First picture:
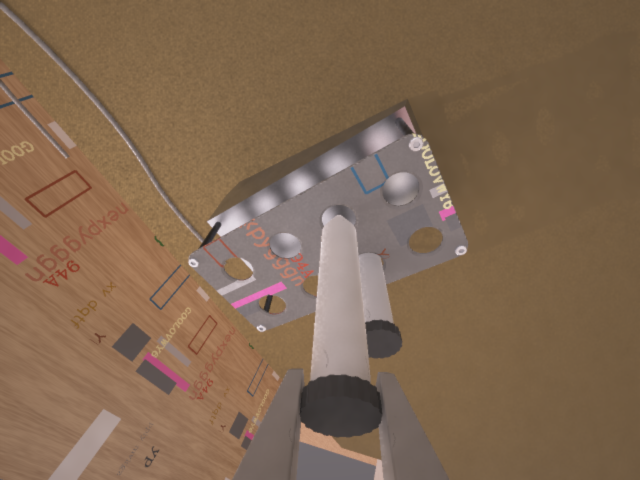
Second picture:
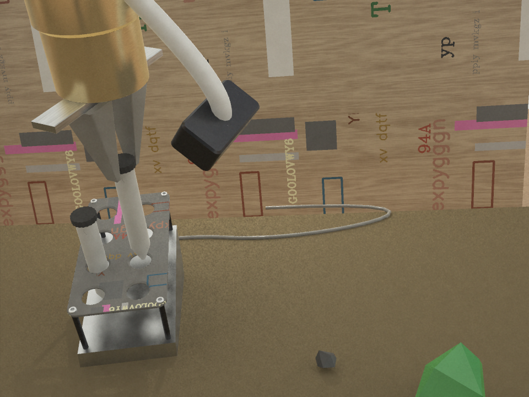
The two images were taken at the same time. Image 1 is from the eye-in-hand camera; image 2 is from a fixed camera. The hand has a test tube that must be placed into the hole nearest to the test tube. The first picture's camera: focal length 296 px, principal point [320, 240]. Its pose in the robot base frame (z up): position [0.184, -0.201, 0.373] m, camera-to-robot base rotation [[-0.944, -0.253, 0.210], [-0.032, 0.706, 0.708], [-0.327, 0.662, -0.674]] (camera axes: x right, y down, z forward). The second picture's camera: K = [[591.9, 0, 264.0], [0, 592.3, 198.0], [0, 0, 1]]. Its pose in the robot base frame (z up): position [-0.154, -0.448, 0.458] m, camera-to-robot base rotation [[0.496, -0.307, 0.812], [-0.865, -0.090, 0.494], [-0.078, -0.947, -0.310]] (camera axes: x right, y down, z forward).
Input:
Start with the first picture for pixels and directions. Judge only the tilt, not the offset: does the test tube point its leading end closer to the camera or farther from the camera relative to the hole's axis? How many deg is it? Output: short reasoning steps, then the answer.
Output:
Leading end at [338, 218]
50 mm back along its center line: [339, 277]
If it were straight, that would be at [339, 277]
The difference has a component of 0.0 px closer to the camera
At about 1.8 px/mm, that's 0.0 / 1.8 = 0.0 mm
Its rear end leans asin(0.0 / 50) = 0° that way
Final answer: 0°
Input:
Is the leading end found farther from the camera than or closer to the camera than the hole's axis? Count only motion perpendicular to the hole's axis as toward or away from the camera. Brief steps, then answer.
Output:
The first picture: leading end at [338, 218], hole at [338, 221]
The second picture: leading end at [143, 258], hole at [140, 260]
Let g be the gap along the axis, d the offset away from the first picture's camera, and s the offset to the right in the first picture
s ≈ 0.1 mm
In the first picture it looks -1.6 mm out along the axis: 0.51 g + 0.86 d = -1.6
In the second picture it looks 1.1 mm out along the axis: 0.75 g + 0.43 d - 0.5 s = 1.1
Solving: g = 3.9 mm, d = -4.2 mm
Final answer: Closer
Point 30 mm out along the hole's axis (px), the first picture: [339, 251]
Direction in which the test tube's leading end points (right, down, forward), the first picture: [0.05, -0.56, 0.83]
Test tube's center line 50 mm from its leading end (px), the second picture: [133, 215]
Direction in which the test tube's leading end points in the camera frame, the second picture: [0.04, 0.80, 0.60]
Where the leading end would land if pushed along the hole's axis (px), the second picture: [144, 261]
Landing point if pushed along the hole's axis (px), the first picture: [338, 214]
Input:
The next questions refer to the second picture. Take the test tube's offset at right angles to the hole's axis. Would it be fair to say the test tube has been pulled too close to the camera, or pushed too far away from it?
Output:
pulled
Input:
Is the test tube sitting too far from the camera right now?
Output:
No
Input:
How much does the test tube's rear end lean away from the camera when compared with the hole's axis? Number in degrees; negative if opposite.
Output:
0
